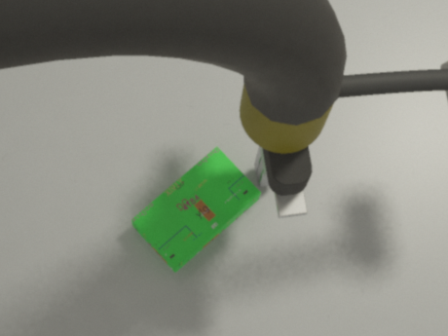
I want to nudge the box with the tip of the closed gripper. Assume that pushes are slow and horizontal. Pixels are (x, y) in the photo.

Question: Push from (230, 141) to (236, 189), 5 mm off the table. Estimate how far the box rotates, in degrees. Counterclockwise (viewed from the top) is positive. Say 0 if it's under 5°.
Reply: -21

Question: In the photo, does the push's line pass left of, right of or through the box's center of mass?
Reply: Right of it

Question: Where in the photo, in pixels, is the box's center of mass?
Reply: (196, 209)

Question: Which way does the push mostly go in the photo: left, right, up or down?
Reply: down
